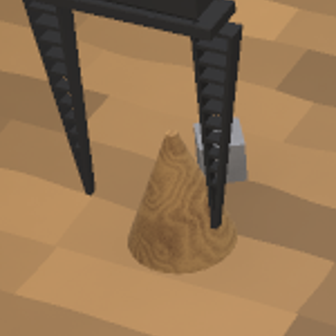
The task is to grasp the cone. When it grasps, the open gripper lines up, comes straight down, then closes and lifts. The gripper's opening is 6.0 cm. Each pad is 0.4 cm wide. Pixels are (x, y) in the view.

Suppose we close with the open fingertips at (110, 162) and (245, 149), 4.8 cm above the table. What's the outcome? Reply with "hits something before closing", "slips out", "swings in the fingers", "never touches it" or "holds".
holds
